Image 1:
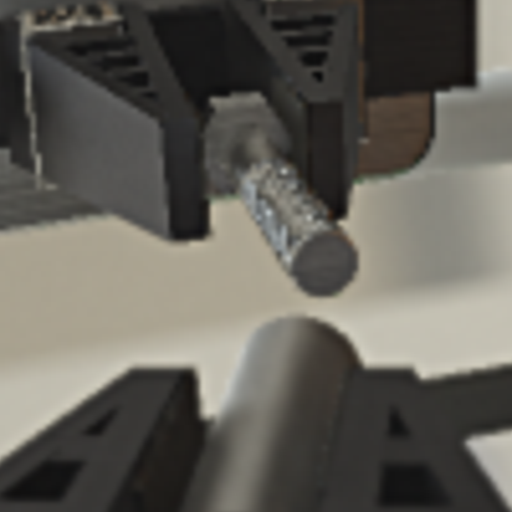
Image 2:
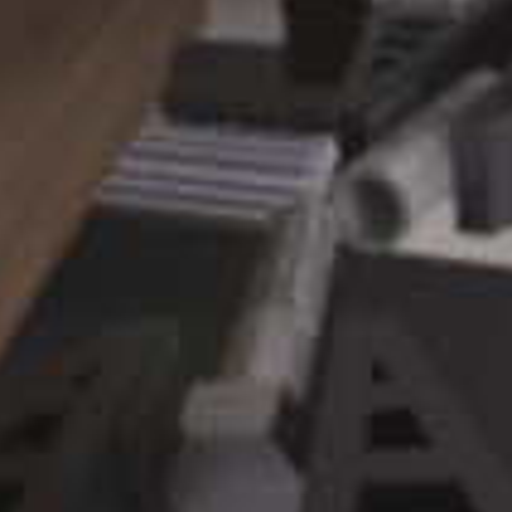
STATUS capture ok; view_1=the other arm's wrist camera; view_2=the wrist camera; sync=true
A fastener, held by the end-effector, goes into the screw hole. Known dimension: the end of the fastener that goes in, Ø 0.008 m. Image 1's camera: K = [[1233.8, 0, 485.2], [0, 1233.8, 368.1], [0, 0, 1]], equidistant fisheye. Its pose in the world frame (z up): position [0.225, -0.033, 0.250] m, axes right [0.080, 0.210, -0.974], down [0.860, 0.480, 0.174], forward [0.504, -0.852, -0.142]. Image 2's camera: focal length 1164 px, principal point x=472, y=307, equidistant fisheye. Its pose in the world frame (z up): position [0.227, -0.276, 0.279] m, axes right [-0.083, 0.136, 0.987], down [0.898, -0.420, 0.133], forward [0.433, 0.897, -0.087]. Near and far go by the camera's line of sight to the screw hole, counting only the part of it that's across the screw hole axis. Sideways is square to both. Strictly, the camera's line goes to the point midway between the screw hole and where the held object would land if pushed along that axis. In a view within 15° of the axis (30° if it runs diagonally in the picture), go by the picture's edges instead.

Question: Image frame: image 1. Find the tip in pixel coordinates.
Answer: x=324, y=265
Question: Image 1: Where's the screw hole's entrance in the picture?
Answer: x=300, y=373
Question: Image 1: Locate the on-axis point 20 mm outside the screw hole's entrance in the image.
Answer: x=325, y=289
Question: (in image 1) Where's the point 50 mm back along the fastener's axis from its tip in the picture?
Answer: x=238, y=140
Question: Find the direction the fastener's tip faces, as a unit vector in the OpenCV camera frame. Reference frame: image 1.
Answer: [0.36, 0.43, -0.83]
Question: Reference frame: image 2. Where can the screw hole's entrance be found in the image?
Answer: x=368, y=209
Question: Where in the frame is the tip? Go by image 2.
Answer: x=303, y=229
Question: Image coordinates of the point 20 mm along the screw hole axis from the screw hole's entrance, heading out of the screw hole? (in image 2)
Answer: x=297, y=272
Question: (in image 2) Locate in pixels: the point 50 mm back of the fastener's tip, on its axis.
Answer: x=238, y=476
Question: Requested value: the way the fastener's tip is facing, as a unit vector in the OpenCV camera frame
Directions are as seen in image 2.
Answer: [-0.02, -0.45, 0.89]
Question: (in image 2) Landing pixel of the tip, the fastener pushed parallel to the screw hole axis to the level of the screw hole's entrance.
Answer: x=363, y=179
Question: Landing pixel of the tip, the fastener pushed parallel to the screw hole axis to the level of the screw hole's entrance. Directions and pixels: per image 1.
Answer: x=303, y=334
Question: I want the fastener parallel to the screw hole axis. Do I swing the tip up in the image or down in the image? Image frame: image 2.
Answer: down
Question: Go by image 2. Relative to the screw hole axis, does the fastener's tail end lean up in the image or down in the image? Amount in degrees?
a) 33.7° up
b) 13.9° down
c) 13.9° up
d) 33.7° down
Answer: b
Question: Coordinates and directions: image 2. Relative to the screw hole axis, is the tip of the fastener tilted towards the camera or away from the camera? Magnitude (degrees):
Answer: away, 16.2°
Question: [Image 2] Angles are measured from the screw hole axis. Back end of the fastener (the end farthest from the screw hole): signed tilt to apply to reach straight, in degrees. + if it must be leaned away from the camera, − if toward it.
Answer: 16.2°
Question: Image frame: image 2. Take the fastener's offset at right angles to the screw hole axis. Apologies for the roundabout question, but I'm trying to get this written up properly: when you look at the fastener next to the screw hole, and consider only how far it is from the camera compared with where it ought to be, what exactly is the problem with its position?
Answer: It's too close to the camera
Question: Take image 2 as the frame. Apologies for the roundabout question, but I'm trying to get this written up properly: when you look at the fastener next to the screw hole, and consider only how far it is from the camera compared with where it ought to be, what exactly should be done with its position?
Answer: Move it farther from the camera
